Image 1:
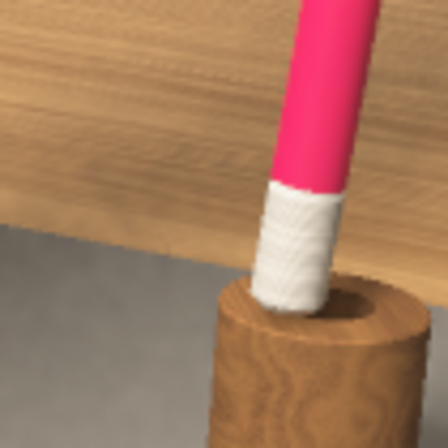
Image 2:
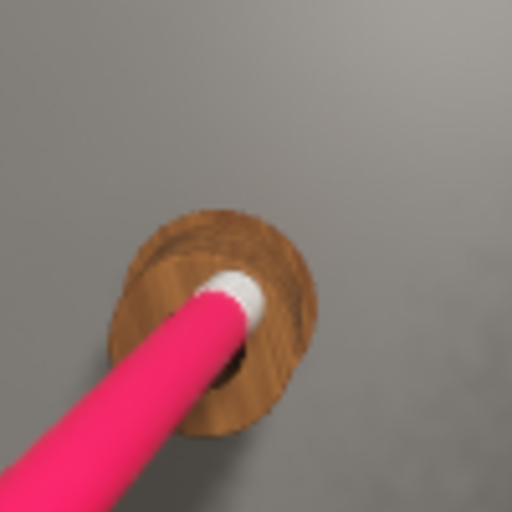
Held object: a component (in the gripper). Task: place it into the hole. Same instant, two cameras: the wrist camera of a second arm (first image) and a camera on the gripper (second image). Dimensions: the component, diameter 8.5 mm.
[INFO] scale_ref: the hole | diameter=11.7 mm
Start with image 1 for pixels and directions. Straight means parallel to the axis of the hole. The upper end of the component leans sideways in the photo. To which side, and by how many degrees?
Right, 5°

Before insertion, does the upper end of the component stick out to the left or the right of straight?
right

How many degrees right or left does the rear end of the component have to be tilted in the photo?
5° left.

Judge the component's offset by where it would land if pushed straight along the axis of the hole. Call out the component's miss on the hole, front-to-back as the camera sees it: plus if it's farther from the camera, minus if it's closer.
-6.4 mm

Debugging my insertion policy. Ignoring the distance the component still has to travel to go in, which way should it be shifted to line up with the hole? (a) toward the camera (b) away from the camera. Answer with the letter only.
b

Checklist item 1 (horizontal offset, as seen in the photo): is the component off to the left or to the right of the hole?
Left
